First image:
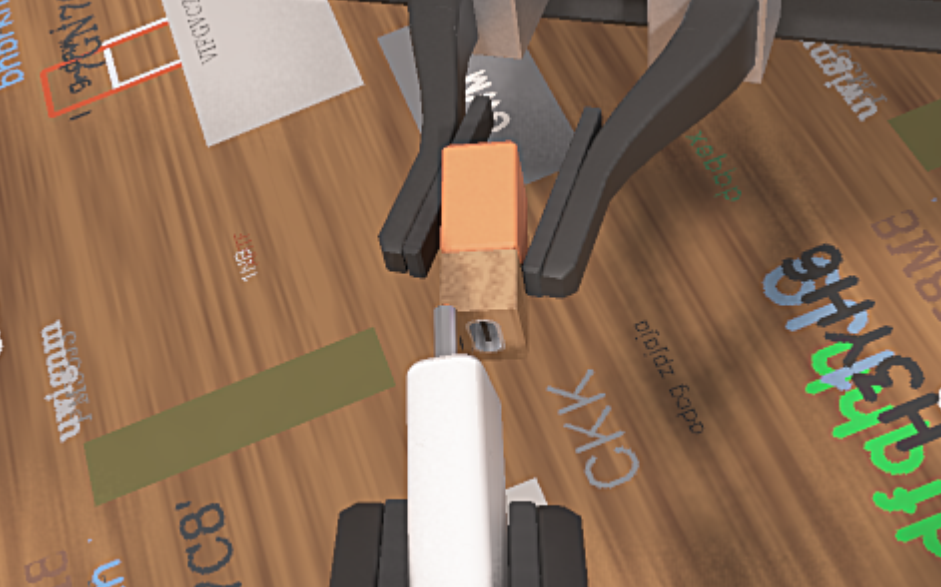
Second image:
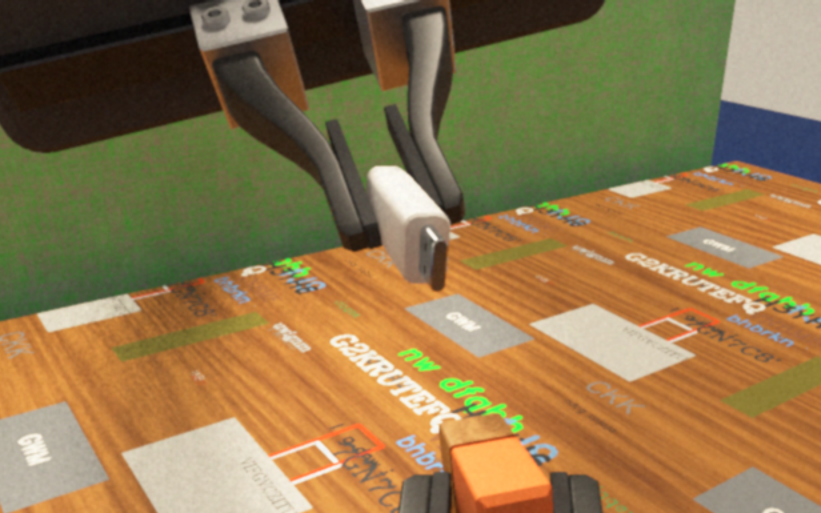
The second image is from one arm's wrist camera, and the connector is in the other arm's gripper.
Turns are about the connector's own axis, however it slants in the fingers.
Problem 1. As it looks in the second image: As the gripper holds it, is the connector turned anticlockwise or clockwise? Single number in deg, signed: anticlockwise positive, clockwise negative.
-16
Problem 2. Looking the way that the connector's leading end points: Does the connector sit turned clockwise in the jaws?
No
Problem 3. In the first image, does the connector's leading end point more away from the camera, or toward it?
Away
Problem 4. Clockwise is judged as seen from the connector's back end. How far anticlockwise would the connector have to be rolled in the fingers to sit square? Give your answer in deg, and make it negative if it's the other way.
-16
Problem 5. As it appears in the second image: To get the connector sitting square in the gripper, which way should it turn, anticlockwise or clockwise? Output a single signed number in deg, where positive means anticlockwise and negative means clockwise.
16
